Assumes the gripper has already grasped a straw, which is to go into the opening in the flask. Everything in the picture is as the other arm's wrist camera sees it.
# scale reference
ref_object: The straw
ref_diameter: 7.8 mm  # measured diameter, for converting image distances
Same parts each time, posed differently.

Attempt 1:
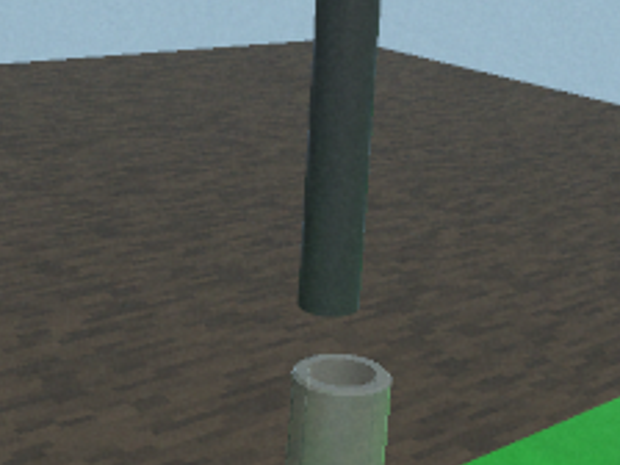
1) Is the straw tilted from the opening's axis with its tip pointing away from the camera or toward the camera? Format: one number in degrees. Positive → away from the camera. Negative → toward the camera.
1
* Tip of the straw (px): [328, 305]
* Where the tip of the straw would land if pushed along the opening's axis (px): [322, 381]
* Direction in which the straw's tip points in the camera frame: [-0.07, 0.98, 0.21]

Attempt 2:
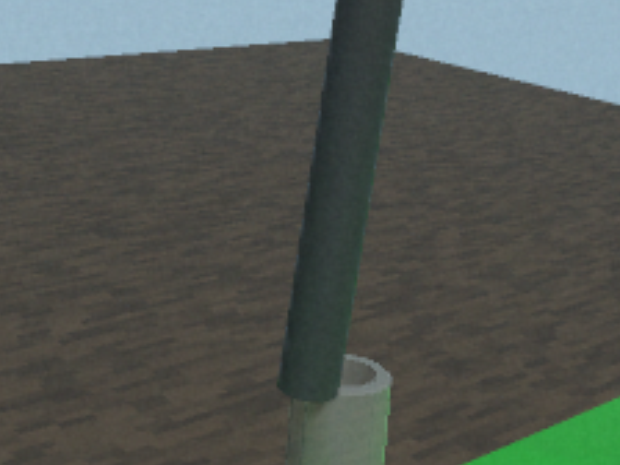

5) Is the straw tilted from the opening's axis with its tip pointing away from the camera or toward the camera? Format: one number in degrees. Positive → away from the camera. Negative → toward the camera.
1
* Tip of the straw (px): [307, 388]
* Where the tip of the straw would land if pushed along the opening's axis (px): [307, 391]
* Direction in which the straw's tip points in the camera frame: [-0.15, 0.97, 0.20]

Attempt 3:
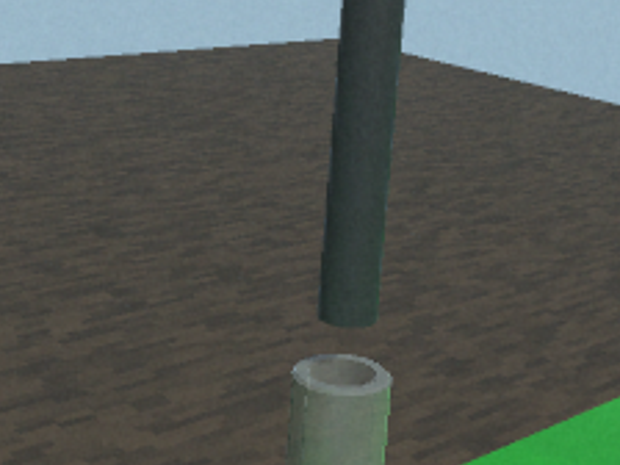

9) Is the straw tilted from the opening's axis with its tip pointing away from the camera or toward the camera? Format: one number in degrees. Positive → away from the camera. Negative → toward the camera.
0
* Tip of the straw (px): [347, 316]
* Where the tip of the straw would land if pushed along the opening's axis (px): [342, 372]
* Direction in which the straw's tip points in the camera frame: [-0.08, 0.98, 0.19]

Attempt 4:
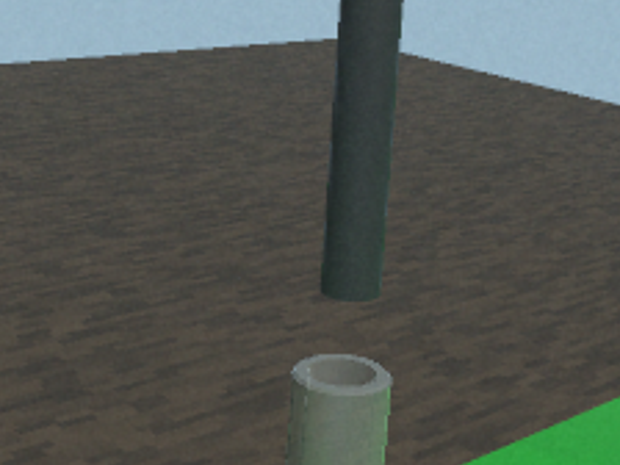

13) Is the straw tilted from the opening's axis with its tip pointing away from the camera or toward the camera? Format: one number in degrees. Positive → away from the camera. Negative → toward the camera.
0
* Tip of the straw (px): [350, 291]
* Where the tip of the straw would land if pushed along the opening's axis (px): [343, 373]
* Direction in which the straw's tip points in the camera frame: [-0.07, 0.98, 0.19]

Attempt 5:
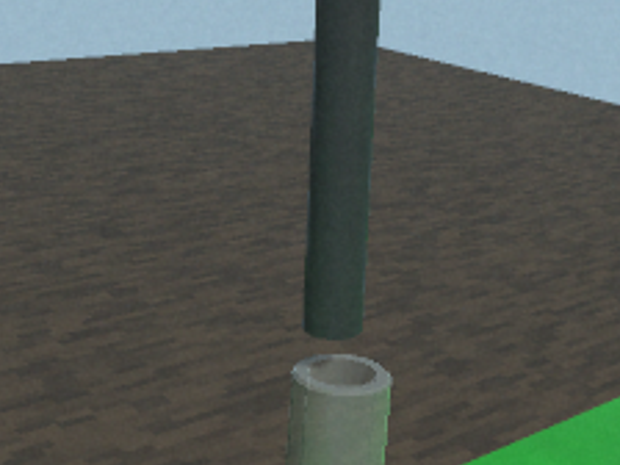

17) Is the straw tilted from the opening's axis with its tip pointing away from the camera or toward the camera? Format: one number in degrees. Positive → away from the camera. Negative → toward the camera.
3
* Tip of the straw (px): [332, 327]
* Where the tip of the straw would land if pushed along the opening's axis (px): [328, 371]
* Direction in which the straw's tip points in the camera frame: [-0.05, 0.97, 0.23]

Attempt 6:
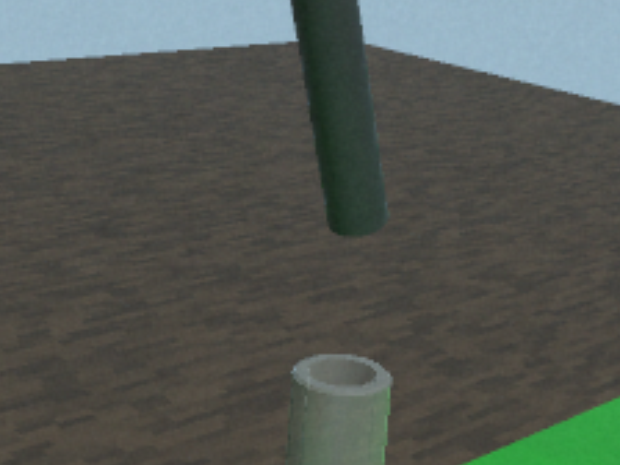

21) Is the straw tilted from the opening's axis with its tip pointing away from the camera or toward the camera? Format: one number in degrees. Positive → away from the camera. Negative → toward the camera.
18
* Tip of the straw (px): [358, 219]
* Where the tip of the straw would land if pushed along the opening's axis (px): [345, 372]
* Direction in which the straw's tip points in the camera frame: [0.13, 0.87, 0.47]

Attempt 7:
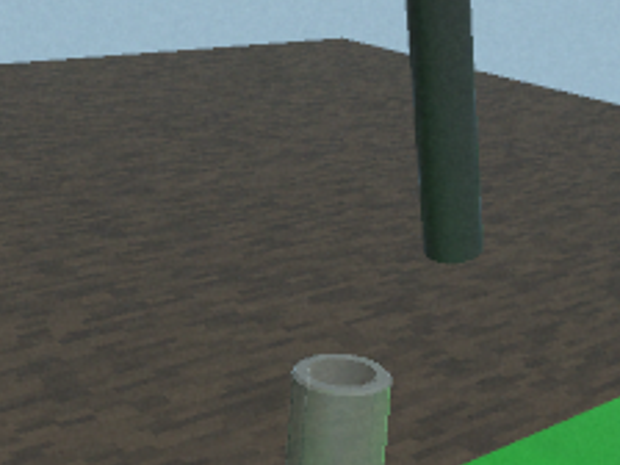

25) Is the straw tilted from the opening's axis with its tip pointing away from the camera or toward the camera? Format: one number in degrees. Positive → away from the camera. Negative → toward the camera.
13
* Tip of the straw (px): [453, 248]
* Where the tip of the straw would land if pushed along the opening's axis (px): [441, 370]
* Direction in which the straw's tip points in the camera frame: [0.08, 0.92, 0.40]

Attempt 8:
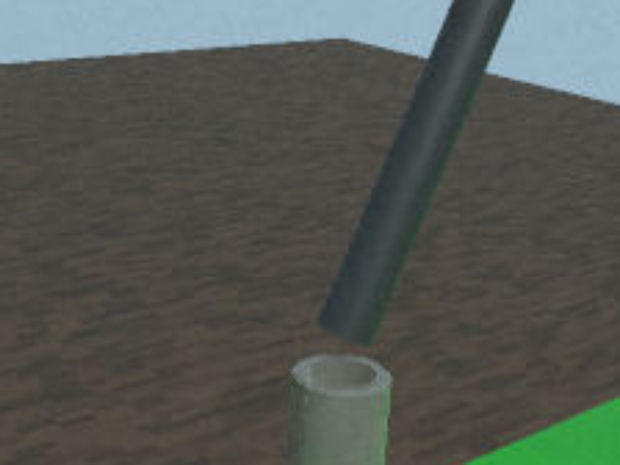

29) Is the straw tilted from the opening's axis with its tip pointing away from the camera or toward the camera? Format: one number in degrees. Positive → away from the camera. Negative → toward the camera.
-16
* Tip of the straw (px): [343, 334]
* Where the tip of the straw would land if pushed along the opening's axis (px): [341, 357]
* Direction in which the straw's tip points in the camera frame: [-0.39, 0.92, -0.08]
